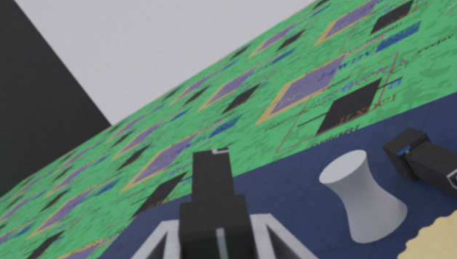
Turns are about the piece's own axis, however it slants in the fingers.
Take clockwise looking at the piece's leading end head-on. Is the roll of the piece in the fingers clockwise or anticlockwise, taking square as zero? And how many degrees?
clockwise, 4.8°

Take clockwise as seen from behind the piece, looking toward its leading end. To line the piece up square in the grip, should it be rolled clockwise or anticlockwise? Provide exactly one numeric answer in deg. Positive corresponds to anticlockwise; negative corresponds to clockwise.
-4.8

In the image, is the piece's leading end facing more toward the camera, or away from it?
away
